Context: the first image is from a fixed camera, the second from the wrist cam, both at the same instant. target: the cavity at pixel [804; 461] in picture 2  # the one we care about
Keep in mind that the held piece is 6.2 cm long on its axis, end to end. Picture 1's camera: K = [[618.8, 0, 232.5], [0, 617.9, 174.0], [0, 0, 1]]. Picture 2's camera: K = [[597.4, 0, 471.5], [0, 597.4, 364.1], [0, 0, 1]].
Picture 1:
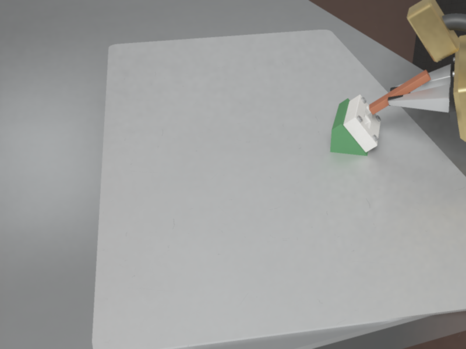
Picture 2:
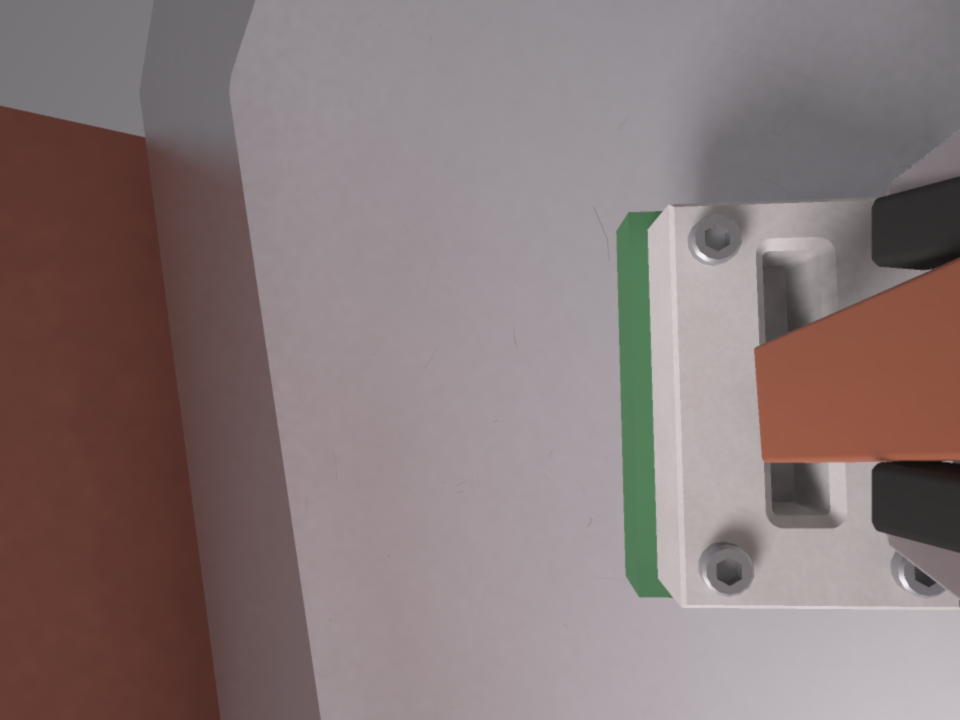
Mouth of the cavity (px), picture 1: x=367, y=121
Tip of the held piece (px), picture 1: x=370, y=109
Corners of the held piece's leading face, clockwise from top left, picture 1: x=368, y=104, x=372, y=110, x=372, y=115, x=368, y=109
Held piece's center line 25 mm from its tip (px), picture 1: x=393, y=95
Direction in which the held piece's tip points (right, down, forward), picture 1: [-0.78, 0.49, 0.40]
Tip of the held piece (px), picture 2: x=784, y=403
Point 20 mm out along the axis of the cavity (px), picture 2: x=903, y=484
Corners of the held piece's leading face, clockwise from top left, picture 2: x=752, y=346, x=807, y=347, x=818, y=462, x=760, y=462
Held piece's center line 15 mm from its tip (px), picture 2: x=862, y=387
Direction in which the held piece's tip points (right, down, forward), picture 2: [0.01, 0.17, 0.99]
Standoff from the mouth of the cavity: 7.3 mm
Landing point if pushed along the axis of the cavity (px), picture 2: x=759, y=402
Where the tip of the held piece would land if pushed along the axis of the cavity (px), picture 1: x=364, y=113
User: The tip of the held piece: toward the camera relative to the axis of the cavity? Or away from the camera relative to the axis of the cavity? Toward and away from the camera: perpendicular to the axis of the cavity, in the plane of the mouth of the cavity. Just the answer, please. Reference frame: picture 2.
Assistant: Toward
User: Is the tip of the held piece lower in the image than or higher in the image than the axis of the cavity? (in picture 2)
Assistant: Higher
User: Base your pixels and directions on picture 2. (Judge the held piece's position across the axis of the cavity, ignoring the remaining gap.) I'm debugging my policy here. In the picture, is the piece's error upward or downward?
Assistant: Upward
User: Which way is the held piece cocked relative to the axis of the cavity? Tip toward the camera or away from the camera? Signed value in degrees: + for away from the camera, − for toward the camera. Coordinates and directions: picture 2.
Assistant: -2
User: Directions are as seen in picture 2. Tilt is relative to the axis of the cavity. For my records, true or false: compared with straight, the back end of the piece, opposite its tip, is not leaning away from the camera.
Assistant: False
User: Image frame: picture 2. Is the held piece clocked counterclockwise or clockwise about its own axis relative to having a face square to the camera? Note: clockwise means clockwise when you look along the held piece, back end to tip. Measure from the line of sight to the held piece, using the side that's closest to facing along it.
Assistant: Clockwise
